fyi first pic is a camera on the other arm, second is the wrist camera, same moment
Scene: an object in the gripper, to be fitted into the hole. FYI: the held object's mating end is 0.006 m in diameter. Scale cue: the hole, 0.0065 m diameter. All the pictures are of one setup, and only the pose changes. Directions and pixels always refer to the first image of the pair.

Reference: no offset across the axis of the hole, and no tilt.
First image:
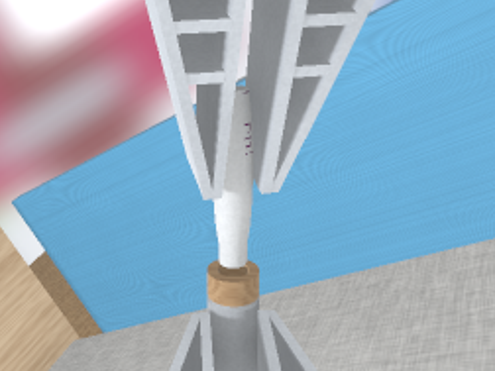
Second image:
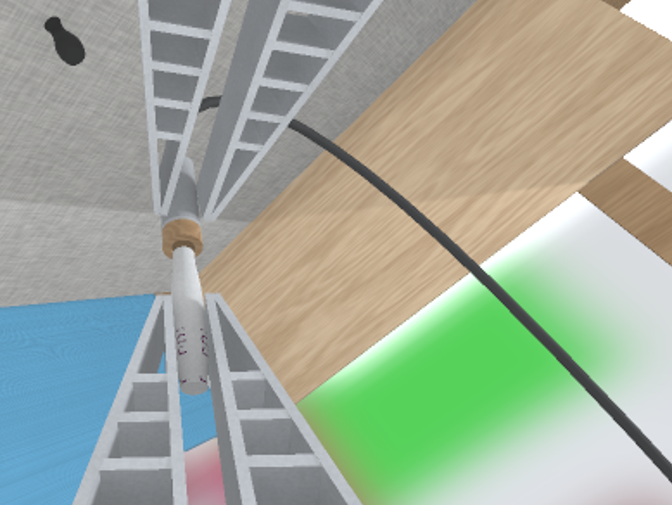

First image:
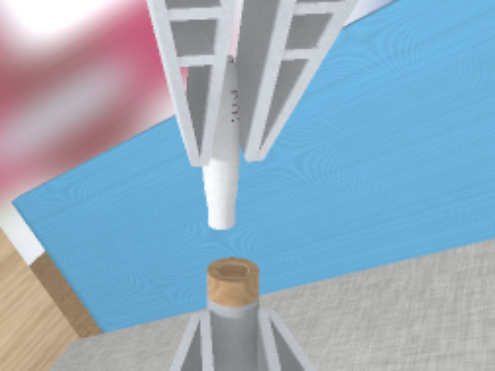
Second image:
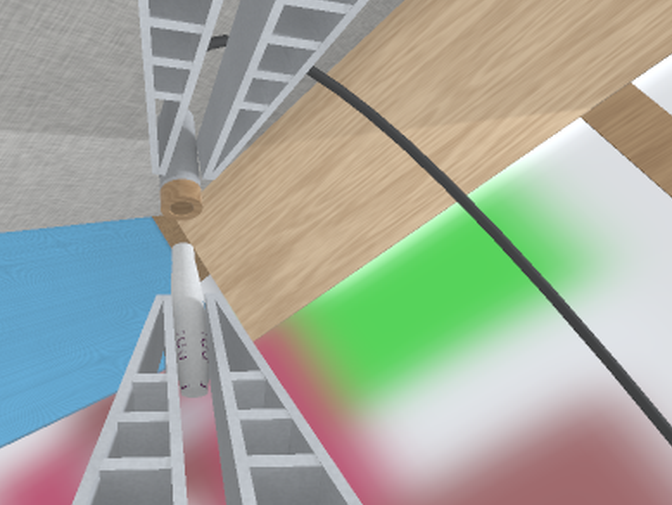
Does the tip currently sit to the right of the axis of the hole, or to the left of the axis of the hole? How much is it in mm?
left, 3 mm
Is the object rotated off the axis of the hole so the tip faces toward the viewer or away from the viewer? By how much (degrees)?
away, 2°
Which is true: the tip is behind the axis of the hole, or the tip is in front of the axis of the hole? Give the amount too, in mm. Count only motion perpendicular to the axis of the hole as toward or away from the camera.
behind, 9 mm
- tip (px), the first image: (221, 224)
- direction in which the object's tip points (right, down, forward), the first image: [0.03, 0.94, 0.34]

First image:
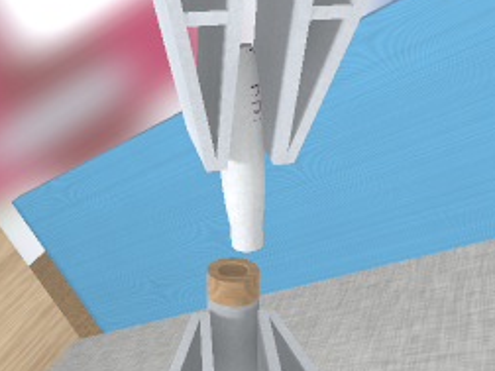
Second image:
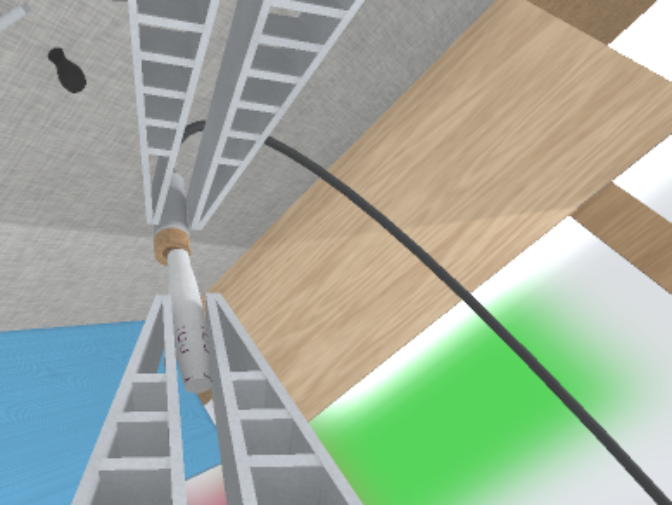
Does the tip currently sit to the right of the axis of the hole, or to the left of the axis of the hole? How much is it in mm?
right, 3 mm
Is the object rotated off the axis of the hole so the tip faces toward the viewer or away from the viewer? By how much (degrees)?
away, 1°
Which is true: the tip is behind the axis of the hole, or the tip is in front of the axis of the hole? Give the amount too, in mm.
in front, 12 mm
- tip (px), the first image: (247, 245)
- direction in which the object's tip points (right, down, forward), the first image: [0.09, 0.94, 0.32]

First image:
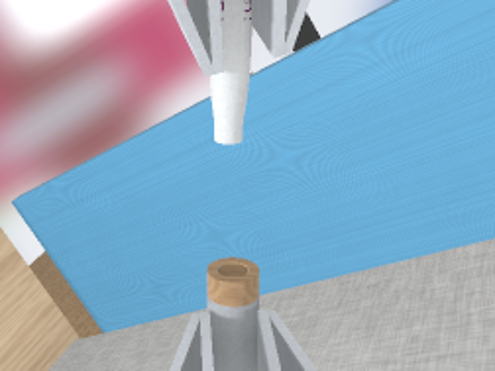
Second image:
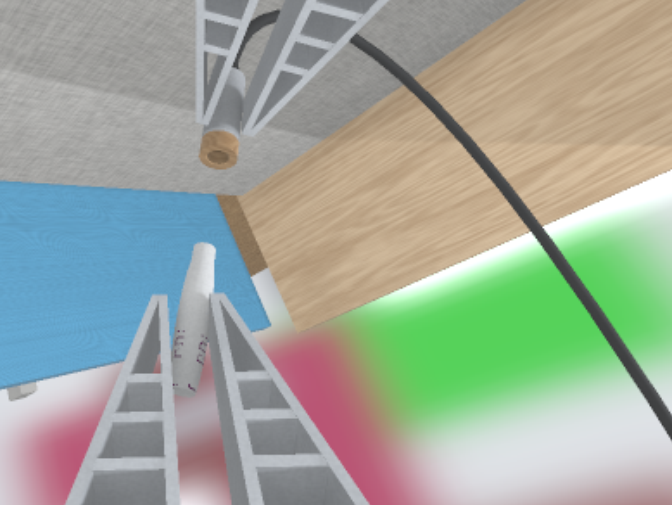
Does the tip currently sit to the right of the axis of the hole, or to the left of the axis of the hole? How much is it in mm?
left, 1 mm
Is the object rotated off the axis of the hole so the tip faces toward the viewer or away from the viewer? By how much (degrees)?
away, 1°
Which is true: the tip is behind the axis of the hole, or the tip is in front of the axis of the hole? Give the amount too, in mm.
behind, 5 mm
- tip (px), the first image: (228, 140)
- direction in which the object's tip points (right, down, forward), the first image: [0.00, 0.94, 0.33]

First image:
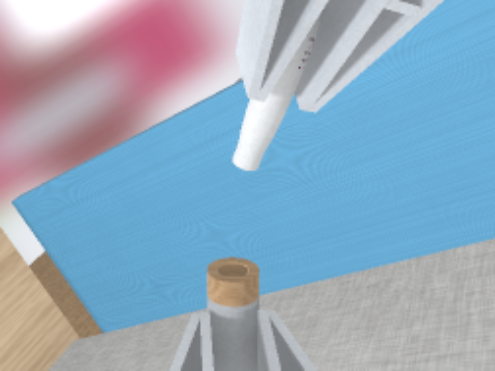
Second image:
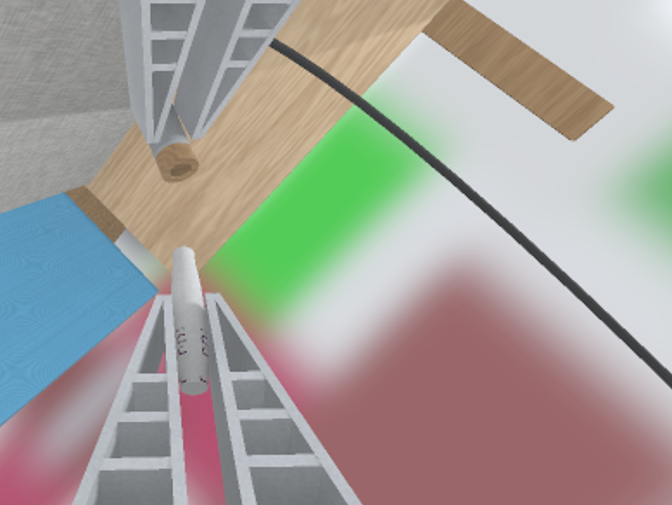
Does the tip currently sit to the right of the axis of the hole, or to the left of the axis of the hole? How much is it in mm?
right, 3 mm
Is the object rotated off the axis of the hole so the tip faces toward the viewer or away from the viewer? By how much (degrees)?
away, 7°
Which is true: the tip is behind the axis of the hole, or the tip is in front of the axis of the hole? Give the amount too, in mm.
behind, 11 mm
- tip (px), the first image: (244, 164)
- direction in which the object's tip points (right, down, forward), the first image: [-0.29, 0.85, 0.43]

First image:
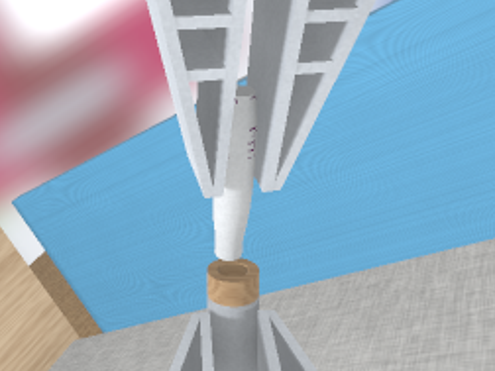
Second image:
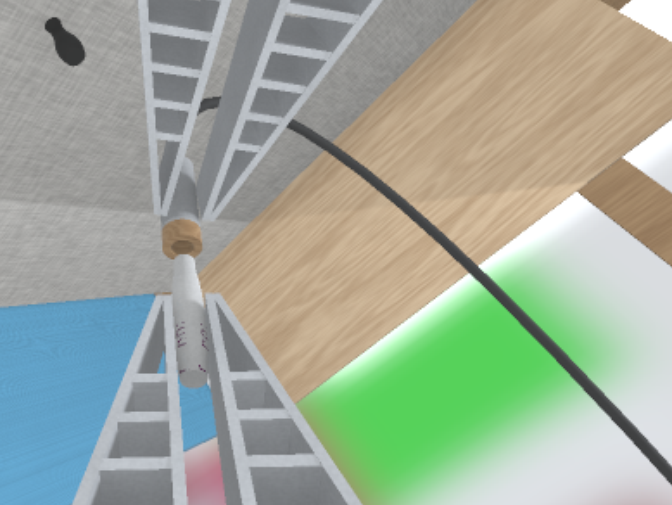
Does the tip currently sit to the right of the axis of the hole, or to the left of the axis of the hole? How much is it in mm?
left, 1 mm
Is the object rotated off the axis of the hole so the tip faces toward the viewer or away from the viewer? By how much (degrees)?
away, 10°
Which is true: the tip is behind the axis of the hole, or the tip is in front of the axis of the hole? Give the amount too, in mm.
behind, 2 mm
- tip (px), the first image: (228, 253)
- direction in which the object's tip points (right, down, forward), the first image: [-0.02, 0.88, 0.47]
